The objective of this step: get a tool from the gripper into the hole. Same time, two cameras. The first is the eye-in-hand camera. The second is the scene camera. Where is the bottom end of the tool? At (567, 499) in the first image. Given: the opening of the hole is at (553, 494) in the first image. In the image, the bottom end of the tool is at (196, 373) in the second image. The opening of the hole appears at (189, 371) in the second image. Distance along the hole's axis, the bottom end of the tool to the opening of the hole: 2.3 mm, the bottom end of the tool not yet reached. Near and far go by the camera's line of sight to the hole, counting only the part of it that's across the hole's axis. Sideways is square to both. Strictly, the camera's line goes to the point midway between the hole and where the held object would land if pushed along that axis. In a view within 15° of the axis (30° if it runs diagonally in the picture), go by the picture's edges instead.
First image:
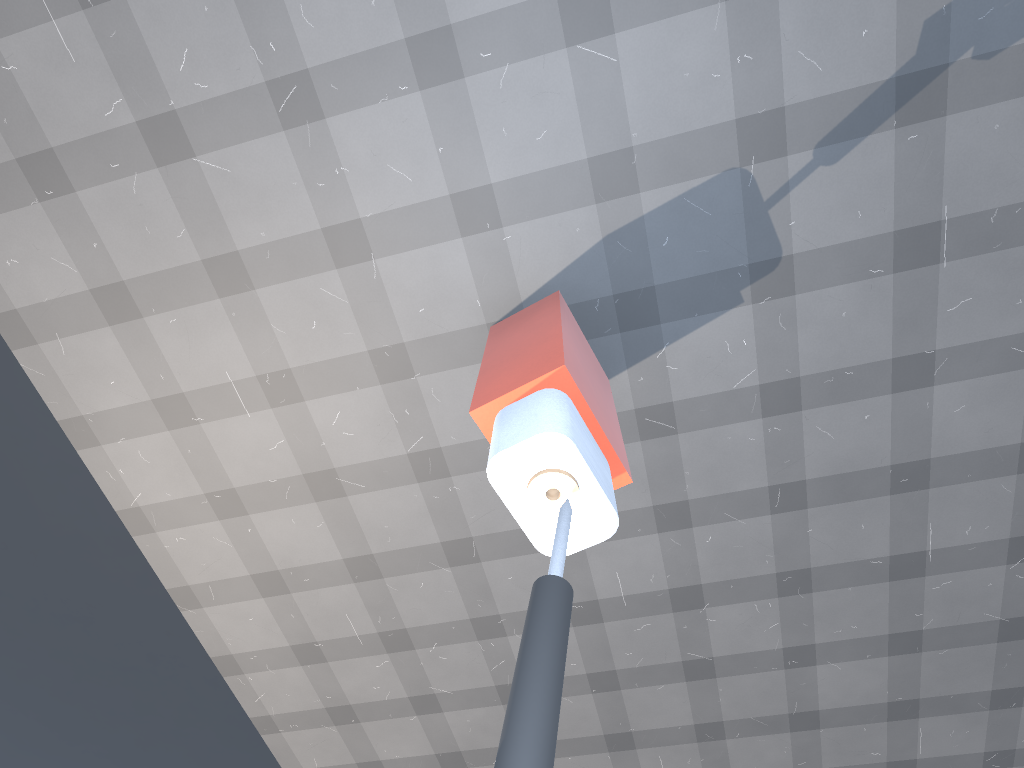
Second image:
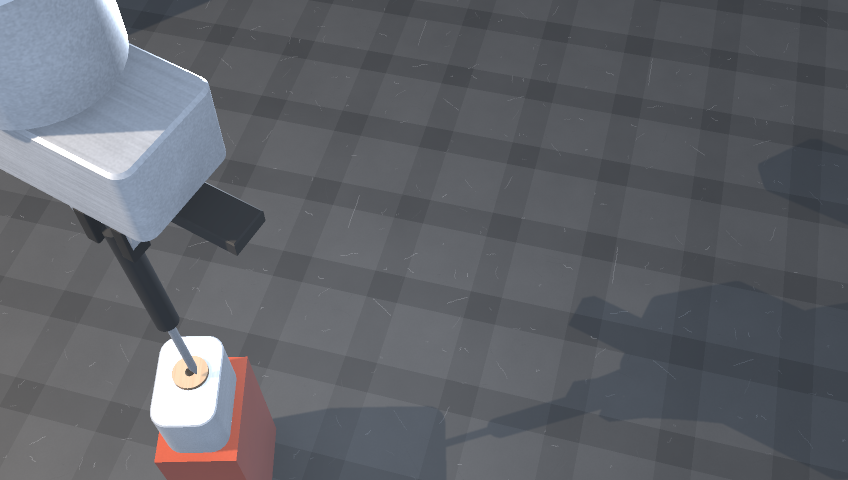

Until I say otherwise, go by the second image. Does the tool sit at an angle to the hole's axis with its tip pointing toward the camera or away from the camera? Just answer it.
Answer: toward
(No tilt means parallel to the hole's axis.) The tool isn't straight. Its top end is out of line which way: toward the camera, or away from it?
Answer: away
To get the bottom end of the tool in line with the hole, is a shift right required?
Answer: no
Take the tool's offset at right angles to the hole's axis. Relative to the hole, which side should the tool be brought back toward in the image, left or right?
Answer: Left
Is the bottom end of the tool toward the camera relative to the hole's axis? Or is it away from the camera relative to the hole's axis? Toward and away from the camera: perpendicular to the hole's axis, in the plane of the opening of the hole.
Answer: toward
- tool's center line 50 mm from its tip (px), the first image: (546, 629)
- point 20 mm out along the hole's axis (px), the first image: (554, 539)
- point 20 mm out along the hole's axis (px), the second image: (178, 350)
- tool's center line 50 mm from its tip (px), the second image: (158, 304)
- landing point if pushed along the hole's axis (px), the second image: (197, 376)
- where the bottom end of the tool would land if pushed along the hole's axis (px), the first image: (567, 495)
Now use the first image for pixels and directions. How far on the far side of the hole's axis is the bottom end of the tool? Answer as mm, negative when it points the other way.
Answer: 0.4
